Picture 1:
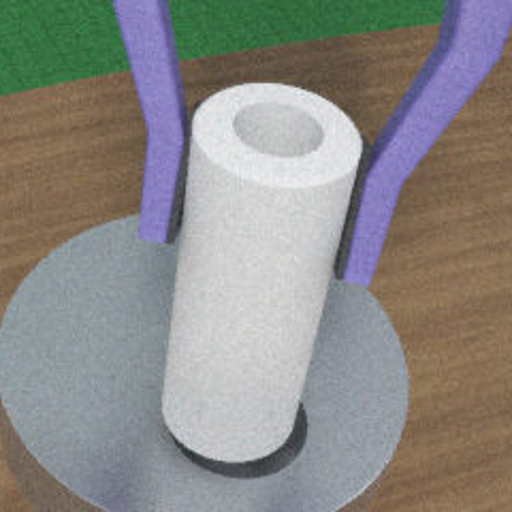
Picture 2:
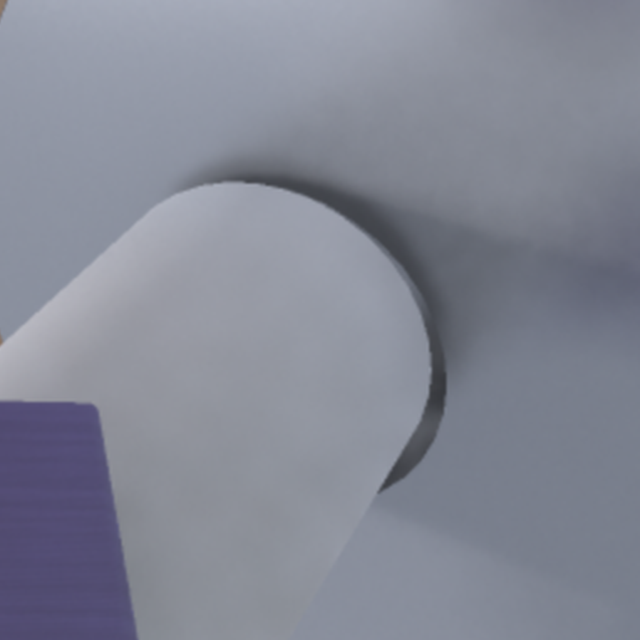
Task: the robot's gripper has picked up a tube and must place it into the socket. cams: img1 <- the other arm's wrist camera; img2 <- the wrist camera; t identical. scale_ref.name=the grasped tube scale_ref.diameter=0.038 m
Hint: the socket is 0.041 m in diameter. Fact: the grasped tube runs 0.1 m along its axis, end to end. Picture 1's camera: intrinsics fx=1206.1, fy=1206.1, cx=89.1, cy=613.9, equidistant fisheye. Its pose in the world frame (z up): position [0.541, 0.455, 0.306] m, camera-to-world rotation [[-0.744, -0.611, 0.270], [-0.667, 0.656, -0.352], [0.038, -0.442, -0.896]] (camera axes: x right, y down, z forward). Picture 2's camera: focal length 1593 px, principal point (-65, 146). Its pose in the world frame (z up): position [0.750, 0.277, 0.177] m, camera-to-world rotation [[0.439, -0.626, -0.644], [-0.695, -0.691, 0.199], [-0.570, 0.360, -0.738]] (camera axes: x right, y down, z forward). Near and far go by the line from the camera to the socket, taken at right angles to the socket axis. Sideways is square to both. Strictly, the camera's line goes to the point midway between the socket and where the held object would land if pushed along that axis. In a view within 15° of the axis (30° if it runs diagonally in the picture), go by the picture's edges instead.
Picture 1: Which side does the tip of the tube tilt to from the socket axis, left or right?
right

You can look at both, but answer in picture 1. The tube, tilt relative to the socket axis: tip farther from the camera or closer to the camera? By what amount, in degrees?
3° closer

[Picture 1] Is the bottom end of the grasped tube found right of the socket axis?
no
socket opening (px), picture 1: (237, 418)
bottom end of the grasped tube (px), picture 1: (228, 408)
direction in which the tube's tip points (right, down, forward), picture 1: [-0.02, 0.49, 0.87]
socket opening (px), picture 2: (269, 347)
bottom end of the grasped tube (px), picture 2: (260, 339)
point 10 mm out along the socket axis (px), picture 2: (231, 388)
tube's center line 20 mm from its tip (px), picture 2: (188, 426)
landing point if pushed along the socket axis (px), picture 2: (274, 325)
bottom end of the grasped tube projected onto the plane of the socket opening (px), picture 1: (226, 415)

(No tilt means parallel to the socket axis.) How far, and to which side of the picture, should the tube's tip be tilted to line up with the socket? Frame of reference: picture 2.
2° to the right

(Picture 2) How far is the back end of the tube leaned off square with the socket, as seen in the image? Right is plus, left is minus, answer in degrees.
2°
